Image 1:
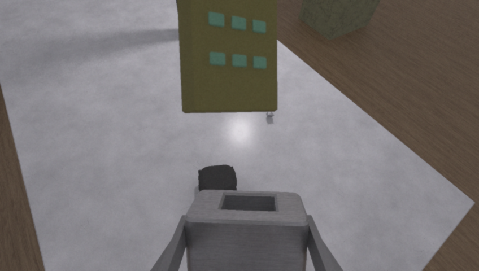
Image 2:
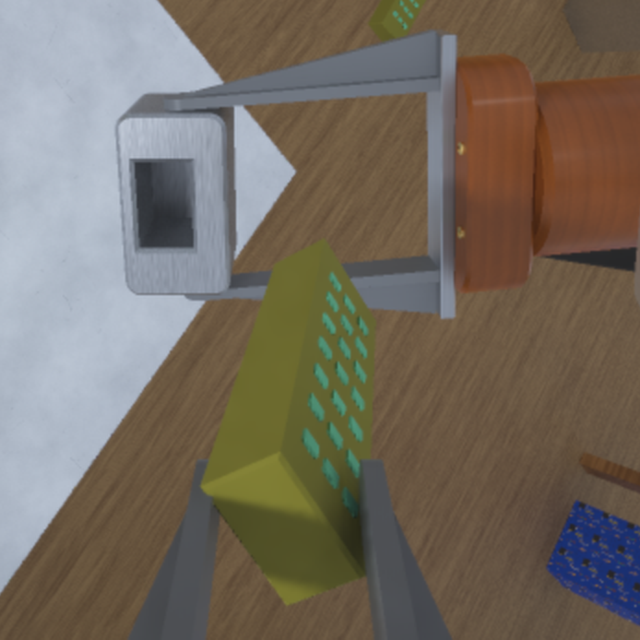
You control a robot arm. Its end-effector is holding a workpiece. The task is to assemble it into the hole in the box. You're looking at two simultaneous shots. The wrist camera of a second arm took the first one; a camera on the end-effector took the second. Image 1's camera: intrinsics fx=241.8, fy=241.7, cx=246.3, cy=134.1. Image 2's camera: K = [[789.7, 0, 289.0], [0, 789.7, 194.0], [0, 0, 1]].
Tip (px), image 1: [229, 112]
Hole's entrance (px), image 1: [248, 201]
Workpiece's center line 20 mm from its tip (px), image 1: [228, 57]
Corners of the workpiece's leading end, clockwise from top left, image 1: [184, 113], [197, 113], [274, 111], [253, 112]
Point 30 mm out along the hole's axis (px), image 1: [249, 158]
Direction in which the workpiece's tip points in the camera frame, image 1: [0.02, 1.00, 0.09]
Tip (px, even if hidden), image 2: [325, 291]
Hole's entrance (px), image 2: [163, 206]
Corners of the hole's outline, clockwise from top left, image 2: [133, 163], [190, 163], [193, 249], [138, 249]
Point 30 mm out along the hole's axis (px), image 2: [150, 234]
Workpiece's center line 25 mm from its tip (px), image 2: [318, 331]
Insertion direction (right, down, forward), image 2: [0.00, -0.30, 0.95]
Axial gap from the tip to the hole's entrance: 66.4 mm
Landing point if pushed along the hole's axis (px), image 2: [318, 218]
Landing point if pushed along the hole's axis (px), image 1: [231, 266]
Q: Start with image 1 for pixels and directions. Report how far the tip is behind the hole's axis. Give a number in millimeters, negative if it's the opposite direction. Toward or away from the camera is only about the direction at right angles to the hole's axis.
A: -58.6
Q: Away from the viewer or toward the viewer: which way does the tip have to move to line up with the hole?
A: Away
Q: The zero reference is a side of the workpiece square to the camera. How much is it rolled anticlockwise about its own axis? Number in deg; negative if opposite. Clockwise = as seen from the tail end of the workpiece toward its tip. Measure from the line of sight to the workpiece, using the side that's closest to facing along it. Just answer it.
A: 24
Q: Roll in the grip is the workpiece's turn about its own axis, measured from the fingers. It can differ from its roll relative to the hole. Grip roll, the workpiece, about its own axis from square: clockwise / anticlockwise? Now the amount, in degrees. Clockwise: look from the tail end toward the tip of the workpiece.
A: Anticlockwise, 31°
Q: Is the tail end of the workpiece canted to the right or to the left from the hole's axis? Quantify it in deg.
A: Left, 1°
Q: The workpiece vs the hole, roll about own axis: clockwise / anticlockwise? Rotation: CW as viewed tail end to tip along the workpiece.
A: Anticlockwise
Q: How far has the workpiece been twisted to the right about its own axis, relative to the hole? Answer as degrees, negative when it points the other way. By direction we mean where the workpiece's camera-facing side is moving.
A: 31
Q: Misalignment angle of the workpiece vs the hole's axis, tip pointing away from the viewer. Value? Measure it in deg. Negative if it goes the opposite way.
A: -7
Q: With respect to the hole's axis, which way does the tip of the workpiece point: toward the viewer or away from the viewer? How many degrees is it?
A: Toward, 7°
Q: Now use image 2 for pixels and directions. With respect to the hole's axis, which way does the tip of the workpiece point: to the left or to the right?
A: Right
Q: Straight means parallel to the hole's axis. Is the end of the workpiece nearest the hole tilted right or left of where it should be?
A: right
